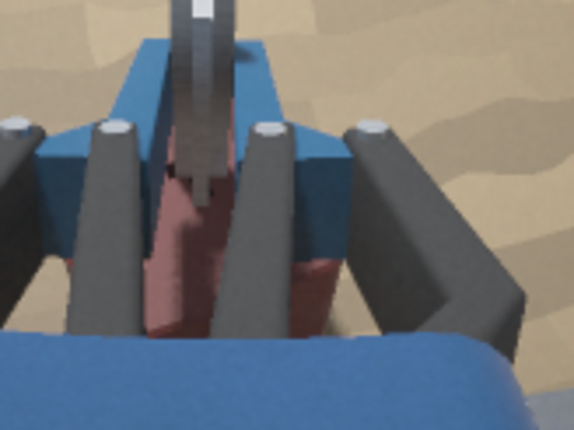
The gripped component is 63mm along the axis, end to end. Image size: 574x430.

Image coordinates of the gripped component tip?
(200, 183)
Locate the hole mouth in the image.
(197, 177)
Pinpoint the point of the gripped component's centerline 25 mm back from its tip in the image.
(201, 120)
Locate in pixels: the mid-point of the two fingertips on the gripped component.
(202, 81)
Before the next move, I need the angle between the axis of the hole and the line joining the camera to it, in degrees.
34
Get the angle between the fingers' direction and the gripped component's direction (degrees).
61
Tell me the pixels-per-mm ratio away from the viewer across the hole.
3.5
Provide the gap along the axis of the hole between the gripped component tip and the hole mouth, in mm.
0.3
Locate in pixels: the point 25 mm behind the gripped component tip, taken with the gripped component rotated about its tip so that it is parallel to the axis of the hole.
(198, 118)
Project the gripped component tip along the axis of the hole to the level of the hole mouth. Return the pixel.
(200, 183)
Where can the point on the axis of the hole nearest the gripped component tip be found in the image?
(197, 176)
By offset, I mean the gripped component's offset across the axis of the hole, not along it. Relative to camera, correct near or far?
Far
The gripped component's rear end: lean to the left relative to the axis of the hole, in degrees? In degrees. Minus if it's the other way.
-1
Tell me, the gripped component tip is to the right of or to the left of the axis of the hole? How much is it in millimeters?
0.8 mm right
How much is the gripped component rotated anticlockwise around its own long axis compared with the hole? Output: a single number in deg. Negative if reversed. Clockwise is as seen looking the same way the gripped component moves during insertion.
-23
